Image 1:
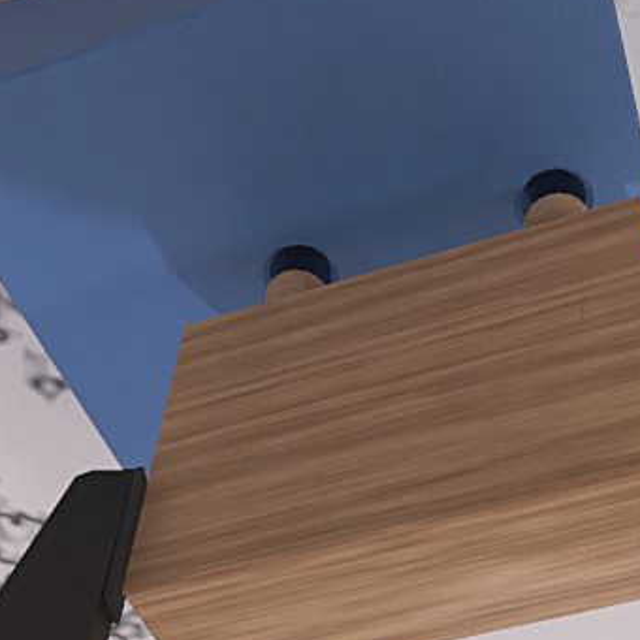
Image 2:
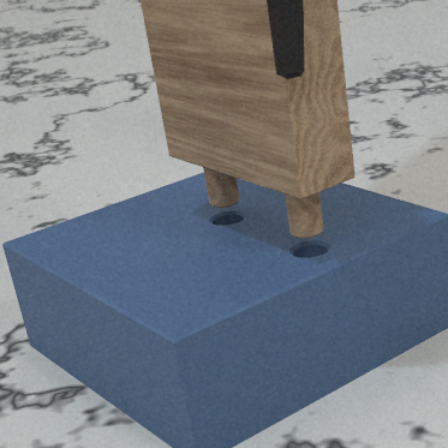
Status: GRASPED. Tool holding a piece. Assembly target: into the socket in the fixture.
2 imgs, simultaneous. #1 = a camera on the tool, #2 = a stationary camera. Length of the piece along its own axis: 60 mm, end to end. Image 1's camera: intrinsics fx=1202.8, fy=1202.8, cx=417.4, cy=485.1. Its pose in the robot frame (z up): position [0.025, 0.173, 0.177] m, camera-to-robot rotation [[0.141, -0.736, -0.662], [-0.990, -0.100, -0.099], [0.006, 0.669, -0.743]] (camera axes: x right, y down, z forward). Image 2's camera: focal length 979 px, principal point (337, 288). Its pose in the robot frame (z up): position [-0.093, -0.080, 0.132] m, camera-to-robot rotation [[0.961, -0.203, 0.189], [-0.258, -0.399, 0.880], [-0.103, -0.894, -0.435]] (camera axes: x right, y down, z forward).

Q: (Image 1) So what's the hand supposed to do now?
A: It's lined up and straight, so slide it straight in.

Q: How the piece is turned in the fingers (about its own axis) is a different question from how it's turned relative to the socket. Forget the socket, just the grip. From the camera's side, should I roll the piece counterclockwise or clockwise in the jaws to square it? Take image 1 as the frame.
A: clockwise

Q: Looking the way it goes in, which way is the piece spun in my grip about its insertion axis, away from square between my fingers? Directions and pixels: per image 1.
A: Counterclockwise
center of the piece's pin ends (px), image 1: (424, 258)
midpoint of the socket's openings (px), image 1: (424, 240)
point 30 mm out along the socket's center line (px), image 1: (426, 372)
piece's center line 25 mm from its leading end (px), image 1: (426, 371)
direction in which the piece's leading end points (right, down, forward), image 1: [-0.01, -0.67, 0.74]
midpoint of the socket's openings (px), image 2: (266, 232)
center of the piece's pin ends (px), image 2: (264, 216)
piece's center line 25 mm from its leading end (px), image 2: (250, 125)
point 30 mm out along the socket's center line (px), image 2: (250, 123)
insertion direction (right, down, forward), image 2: [0.10, 0.89, 0.44]
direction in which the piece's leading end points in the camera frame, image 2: [0.10, 0.89, 0.43]
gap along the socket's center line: 4.6 mm
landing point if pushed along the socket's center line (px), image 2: (266, 232)
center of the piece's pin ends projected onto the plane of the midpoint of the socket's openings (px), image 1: (423, 240)
